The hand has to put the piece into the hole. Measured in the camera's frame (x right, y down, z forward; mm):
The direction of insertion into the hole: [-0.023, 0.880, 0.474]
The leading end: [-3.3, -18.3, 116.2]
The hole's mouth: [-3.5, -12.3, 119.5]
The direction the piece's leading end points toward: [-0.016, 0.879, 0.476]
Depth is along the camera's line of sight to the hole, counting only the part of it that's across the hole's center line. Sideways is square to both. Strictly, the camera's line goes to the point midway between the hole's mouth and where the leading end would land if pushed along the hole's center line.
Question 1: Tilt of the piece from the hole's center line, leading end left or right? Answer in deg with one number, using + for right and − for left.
+0.4

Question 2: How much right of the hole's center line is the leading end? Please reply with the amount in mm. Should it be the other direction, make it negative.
0

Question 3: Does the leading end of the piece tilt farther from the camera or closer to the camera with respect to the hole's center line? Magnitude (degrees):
0.1 deg farther
